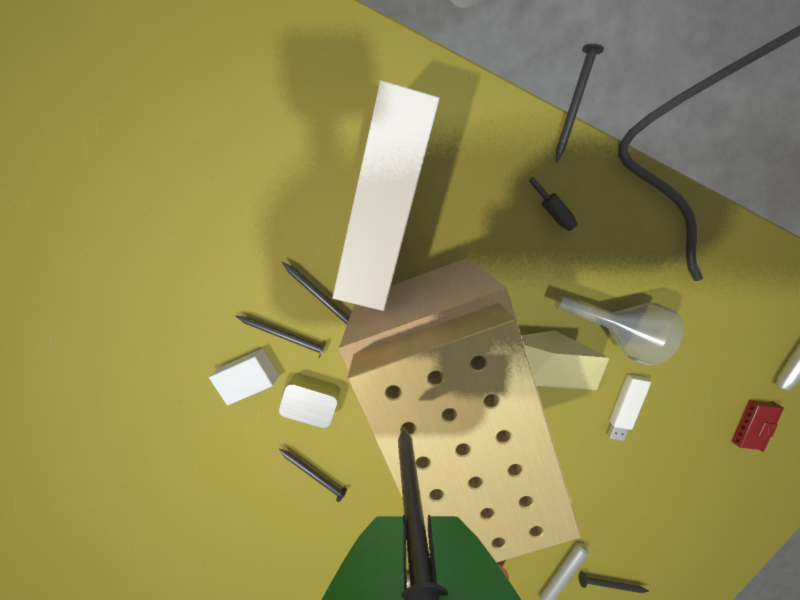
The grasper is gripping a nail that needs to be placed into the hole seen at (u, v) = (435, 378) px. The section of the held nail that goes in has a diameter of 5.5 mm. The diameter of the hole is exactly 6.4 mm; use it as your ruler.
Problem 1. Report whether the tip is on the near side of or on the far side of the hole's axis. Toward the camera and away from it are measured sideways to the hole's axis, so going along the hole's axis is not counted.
far side

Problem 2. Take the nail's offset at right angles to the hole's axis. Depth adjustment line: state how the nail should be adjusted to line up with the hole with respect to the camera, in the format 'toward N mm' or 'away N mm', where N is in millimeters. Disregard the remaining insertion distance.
toward 12 mm

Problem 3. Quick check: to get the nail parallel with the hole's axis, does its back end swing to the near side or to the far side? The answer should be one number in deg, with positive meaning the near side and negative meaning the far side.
0

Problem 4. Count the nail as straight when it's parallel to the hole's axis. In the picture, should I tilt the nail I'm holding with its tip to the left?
No

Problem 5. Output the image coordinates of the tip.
(403, 427)

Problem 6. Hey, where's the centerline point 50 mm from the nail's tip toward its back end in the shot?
(416, 542)

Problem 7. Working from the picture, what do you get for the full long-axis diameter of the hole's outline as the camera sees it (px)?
15 px

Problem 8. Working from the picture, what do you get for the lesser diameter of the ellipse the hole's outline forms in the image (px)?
14 px

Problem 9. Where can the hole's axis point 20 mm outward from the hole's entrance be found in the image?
(441, 404)

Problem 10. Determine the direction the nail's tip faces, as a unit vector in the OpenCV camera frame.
[-0.06, -0.26, 0.96]

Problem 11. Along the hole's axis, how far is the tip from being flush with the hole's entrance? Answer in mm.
14 mm

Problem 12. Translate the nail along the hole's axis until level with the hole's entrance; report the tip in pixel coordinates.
(402, 407)

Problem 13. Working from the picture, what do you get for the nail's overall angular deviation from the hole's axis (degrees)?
3°
